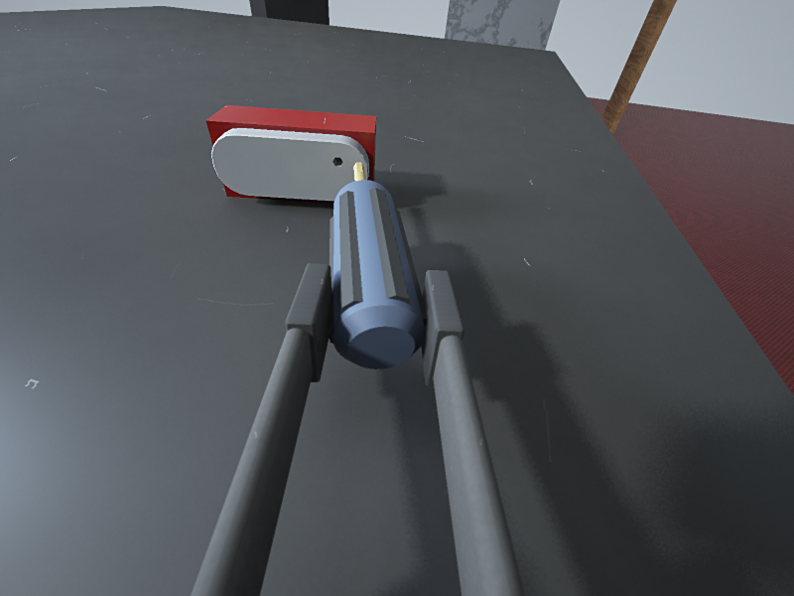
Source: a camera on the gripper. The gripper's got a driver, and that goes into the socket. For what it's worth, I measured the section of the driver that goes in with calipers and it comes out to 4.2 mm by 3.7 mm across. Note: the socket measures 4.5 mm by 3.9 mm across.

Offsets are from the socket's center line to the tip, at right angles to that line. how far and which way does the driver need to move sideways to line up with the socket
8.8 mm left
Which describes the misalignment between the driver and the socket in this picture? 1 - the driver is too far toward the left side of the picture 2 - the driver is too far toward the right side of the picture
2
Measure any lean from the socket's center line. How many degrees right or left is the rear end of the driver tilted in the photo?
6.9° right.
